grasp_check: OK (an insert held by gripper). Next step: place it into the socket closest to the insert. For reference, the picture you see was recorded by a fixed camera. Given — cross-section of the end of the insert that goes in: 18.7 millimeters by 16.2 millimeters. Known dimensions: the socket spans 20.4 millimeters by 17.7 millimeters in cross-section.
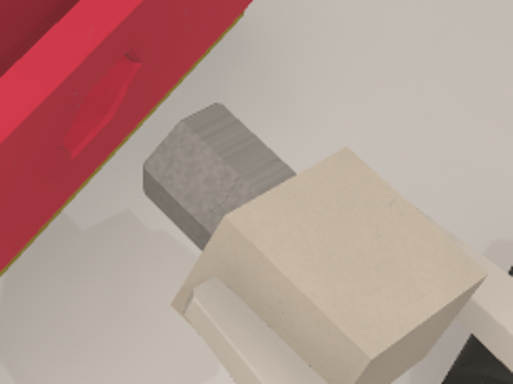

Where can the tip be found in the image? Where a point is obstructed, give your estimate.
[179, 145]
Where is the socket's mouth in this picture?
[101, 104]
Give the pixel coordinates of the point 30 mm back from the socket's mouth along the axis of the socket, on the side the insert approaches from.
[262, 216]
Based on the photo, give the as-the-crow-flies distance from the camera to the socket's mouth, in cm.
26.6 cm
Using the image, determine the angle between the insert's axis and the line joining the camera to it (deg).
73 degrees
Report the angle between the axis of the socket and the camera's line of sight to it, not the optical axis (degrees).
76 degrees
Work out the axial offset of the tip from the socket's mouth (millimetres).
13.6 mm
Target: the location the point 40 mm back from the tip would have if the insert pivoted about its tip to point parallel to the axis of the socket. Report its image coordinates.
[406, 303]
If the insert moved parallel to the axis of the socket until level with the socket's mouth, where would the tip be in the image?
[108, 96]
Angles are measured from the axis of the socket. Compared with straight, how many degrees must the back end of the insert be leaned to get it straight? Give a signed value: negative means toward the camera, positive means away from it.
+6°
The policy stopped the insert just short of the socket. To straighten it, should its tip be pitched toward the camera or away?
Its tip should be pitched toward the camera.
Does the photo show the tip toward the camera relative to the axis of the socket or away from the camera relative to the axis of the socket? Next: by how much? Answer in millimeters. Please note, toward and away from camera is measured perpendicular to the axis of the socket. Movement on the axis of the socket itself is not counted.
away, 0.7 mm
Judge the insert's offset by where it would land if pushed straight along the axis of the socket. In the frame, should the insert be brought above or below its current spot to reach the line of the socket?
Below
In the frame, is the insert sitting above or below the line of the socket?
Above
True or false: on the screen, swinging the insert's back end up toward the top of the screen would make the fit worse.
False
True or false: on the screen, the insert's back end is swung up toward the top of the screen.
False
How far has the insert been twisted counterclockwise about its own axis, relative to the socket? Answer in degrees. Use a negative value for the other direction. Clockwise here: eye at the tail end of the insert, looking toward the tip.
-17
